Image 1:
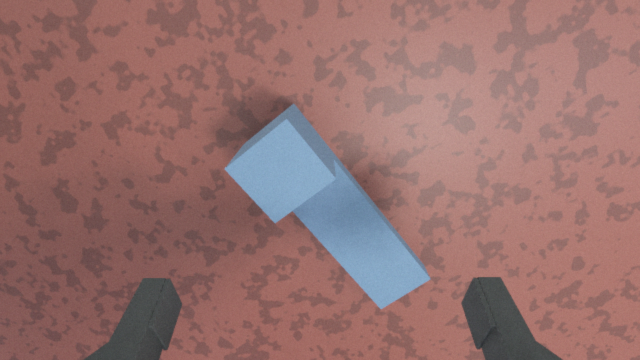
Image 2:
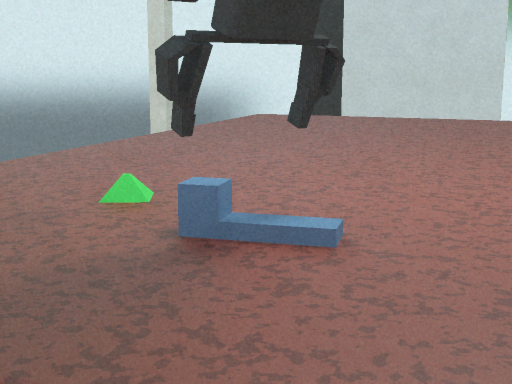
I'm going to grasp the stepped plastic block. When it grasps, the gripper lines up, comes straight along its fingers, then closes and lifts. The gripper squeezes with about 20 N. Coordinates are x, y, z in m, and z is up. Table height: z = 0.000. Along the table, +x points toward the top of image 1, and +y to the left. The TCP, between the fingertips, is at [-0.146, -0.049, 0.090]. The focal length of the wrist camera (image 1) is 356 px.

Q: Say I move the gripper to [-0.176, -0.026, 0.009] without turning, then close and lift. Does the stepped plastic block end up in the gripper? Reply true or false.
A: false
